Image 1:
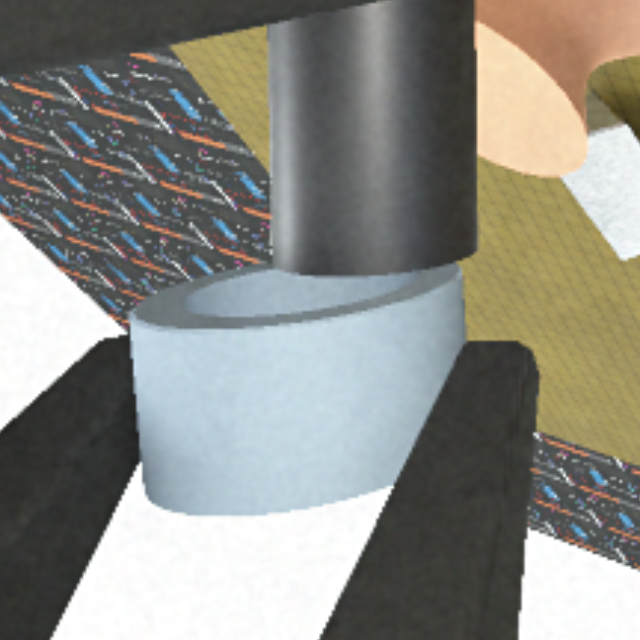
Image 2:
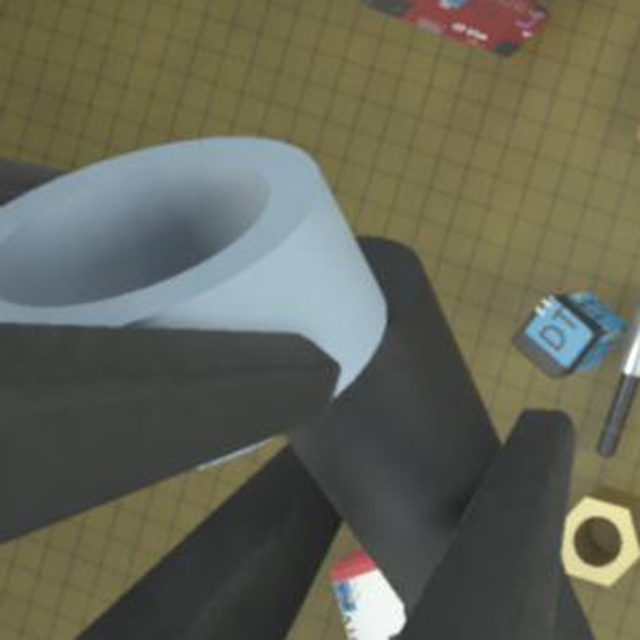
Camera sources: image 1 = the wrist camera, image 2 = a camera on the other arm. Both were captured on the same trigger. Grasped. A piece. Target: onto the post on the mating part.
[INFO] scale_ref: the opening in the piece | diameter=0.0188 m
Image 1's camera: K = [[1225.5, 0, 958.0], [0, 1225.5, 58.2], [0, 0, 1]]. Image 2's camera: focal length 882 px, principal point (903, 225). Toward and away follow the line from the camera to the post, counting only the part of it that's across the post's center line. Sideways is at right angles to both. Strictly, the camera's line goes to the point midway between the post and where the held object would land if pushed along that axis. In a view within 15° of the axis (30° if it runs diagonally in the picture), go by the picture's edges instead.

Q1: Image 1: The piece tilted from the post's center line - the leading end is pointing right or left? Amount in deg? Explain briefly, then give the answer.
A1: Leading end at (305, 286)
10 mm back along its center line: (312, 394)
If it were straight, that would be at (307, 394)
The difference has a component of 5.6 px right
At about 12.58 px/mm, that's 5.6 / 12.58 = 0.4 mm
Its back end leans asin(0.4 / 10) = 2° that way, so its leading end points left
Answer: 2° left
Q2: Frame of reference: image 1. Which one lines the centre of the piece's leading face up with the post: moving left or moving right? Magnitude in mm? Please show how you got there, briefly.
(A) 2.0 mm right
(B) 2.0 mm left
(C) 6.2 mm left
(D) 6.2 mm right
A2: Leading end at (305, 286), post at (378, 253)
Gap along the axis ≈ 0.7 mm
Pushed straight on, it lands at (305, 277)
Its miss has a component of 74.0 px left
Scale that way ≈ 11.97 px/mm
Offset = 74.0 / 11.97 = 6.2 mm
Answer: D
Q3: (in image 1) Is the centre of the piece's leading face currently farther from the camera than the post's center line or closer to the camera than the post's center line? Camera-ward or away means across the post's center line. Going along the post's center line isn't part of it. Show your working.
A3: Image 1: leading end at (305, 286), post at (378, 253)
Image 2: leading end at (228, 359), post at (323, 295)
Let g be the gap along the axis, d the offset away from image 1's camera, and s the offset to the right in image 1
s ≈ -6.2 mm
In image 1 it looks 2.4 mm out along the axis: 0.98 g - 0.22 d - 0.01 s = 2.4
In image 2 it looks -8.8 mm across the axis (right is positive): 0.97 d + 0.24 s = -8.8
Solving: g = 0.7 mm, d = -7.5 mm
Answer: Closer
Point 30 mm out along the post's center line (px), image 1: (383, 551)
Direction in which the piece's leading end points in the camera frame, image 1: [-0.03, -1.00, -0.08]
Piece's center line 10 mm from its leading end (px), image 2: (170, 276)
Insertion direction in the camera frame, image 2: [-0.02, 0.76, 0.64]
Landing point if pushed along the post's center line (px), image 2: (232, 364)
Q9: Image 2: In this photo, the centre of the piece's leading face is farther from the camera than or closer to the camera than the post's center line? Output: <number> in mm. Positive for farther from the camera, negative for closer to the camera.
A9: -3.7
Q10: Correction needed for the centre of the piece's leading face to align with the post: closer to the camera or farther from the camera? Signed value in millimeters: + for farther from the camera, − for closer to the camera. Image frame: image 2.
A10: 3.7
